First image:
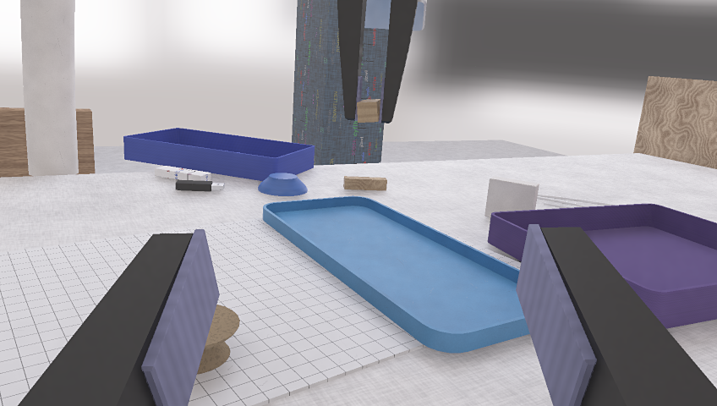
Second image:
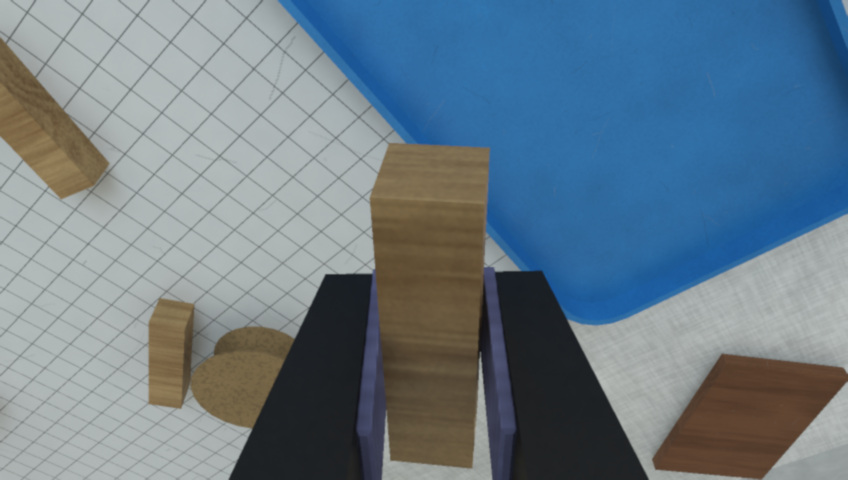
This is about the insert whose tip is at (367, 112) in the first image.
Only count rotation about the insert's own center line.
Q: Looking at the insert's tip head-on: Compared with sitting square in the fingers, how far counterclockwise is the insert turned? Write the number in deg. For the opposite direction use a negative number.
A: 7

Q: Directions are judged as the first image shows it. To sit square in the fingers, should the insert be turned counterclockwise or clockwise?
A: Clockwise

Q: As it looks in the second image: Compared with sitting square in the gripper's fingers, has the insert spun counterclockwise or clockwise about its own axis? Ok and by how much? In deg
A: Clockwise, 7°

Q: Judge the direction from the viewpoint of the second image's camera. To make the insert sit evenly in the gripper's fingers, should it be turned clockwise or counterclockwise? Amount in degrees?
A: Counterclockwise, 7°
